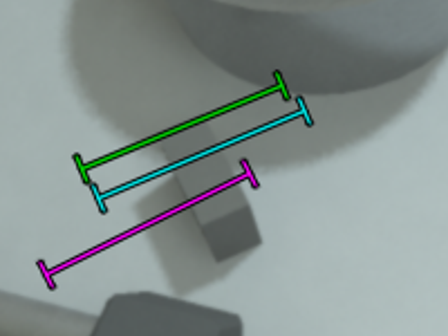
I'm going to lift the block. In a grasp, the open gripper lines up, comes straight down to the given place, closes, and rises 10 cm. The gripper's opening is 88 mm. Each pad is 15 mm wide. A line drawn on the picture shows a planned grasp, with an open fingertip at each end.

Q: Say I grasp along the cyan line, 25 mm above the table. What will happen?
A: It's held firmly, and lifts cleanly.
